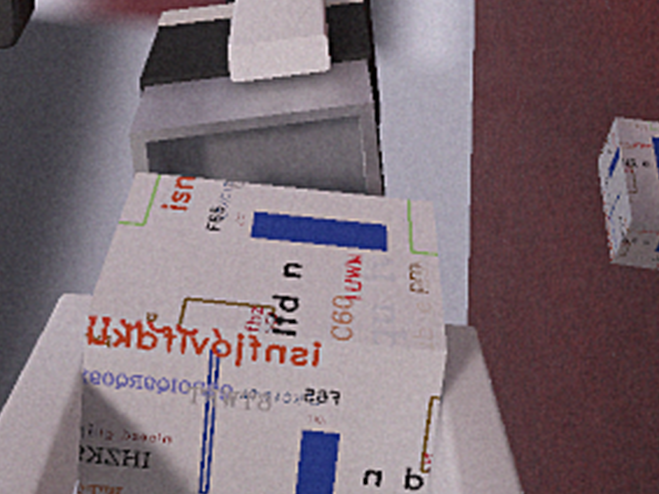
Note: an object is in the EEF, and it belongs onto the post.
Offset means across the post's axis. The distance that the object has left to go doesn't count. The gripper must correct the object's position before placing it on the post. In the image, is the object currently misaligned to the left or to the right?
To the right
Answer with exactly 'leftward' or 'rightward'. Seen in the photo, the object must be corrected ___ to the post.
leftward
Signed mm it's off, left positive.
-2.7 mm
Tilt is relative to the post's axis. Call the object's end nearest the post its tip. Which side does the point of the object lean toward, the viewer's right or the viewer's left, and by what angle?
The viewer's right, 4.2°
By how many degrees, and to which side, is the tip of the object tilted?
4.2° to the right
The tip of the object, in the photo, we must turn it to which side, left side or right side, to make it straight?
left
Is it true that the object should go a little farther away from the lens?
No
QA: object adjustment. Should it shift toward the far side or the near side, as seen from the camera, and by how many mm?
Near side, 4.3 mm
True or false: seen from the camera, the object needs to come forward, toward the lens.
True
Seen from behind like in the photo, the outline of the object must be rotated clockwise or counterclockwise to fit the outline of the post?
counterclockwise
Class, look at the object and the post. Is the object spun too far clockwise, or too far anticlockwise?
clockwise
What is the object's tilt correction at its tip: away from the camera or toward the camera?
The tip needs 8.2° away from the camera.
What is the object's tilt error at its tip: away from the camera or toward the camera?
The tip is off by 8.2° toward the camera.
